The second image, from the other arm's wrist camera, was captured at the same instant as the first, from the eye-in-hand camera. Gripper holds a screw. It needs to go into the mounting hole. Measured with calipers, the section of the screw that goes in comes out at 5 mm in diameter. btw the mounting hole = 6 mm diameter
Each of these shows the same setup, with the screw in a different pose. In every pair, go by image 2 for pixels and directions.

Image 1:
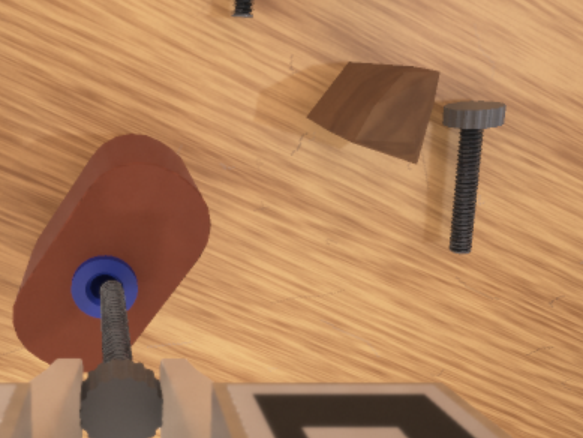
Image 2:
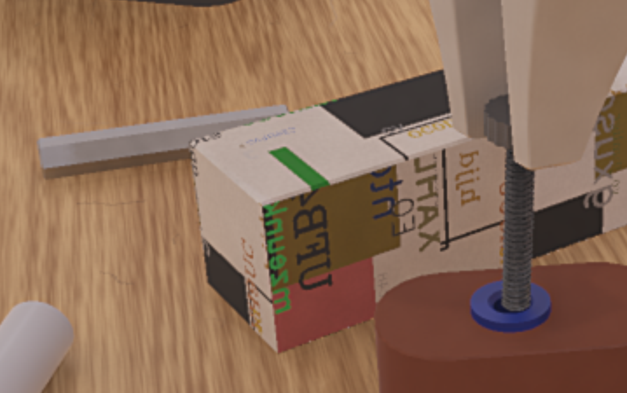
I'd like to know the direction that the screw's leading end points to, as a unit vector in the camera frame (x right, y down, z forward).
[-0.05, 0.85, 0.53]

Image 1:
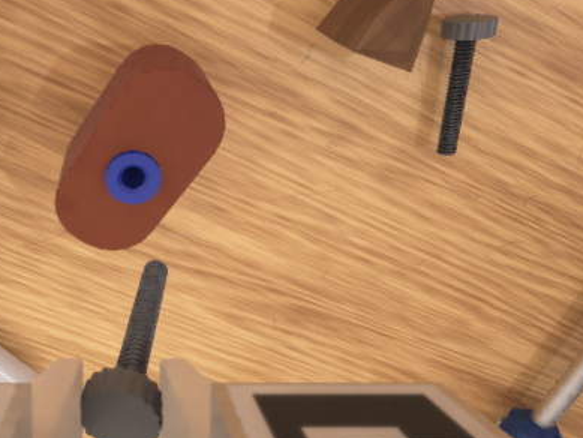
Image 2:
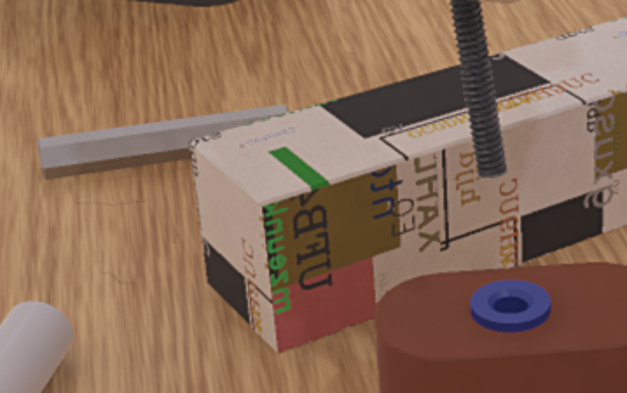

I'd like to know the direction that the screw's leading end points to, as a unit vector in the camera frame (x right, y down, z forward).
[0.12, 0.91, 0.38]

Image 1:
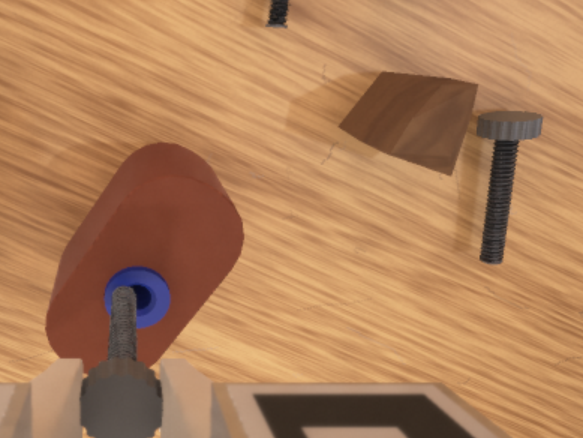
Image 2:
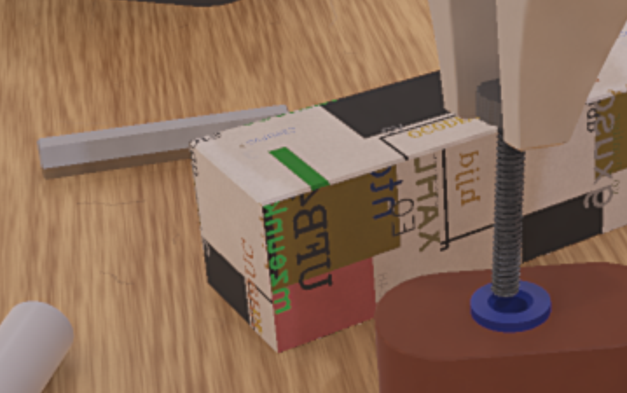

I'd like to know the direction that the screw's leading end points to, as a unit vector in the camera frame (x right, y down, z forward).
[-0.06, 0.89, 0.46]

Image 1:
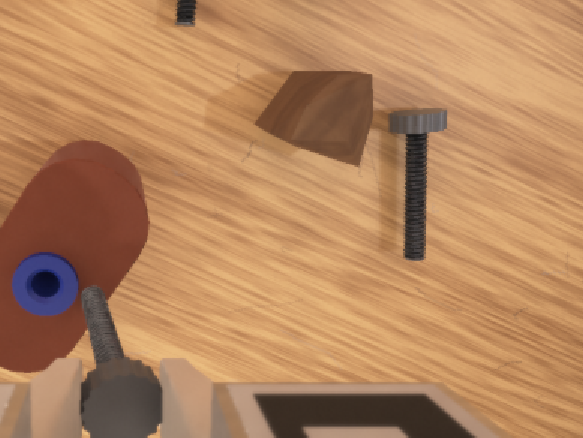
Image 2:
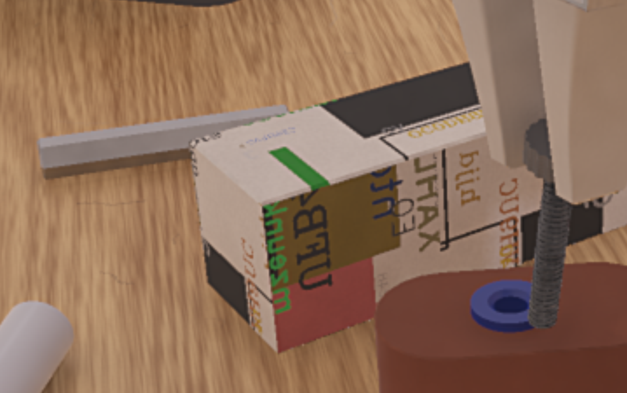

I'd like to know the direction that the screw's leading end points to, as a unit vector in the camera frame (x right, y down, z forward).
[-0.12, 0.77, 0.63]
